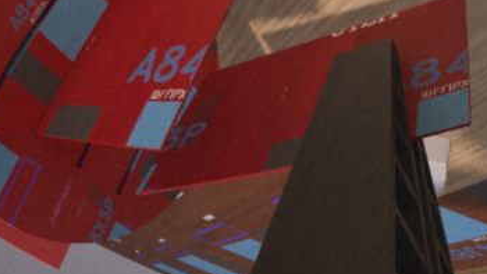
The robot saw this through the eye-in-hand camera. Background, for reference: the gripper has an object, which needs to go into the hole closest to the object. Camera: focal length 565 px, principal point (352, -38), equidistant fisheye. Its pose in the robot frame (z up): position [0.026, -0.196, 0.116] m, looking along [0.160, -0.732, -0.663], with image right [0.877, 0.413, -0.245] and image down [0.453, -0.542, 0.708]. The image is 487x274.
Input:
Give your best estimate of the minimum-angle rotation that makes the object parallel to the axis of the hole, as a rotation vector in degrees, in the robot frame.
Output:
[12, -9, 0]
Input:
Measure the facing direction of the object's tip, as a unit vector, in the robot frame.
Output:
[-0.59, -0.77, 0.25]
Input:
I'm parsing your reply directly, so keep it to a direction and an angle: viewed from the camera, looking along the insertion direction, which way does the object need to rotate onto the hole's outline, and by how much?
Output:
counterclockwise 17°
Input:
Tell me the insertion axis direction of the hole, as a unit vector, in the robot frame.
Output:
[-0.60, -0.80, 0.00]
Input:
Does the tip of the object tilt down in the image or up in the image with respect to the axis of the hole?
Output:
down
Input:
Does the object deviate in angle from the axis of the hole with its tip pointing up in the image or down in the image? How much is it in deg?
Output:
down, 12 degrees
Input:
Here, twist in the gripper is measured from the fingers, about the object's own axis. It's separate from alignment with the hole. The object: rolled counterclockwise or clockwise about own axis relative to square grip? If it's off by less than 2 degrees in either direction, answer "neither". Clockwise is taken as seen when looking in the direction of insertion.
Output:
neither
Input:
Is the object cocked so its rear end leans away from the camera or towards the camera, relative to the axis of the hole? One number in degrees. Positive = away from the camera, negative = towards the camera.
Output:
8
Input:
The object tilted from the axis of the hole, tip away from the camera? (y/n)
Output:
no
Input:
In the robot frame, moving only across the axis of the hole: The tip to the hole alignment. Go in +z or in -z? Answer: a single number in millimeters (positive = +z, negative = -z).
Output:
-3.7
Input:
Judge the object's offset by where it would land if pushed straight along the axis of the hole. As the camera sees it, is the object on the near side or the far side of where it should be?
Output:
the near side
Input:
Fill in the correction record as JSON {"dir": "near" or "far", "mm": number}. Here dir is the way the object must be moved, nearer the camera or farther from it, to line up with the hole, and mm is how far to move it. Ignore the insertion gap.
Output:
{"dir": "far", "mm": 1.6}
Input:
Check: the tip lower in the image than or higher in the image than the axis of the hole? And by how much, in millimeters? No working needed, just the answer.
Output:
lower, 3.4 mm
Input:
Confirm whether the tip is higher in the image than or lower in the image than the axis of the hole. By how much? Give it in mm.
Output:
lower, 3.4 mm
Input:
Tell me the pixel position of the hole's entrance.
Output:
(155, 115)
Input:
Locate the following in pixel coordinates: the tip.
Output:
(175, 127)
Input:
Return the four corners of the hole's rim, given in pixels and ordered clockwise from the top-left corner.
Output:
(187, 44), (191, 47), (120, 194), (116, 191)
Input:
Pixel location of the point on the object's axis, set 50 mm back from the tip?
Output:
(328, 87)
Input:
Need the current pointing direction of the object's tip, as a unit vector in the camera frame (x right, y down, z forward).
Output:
[-0.89, 0.33, 0.30]
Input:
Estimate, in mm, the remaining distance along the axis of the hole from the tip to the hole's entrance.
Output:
11.3 mm
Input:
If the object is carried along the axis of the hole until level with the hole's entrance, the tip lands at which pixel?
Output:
(151, 126)
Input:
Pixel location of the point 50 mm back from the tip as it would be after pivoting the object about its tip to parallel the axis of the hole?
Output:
(319, 131)
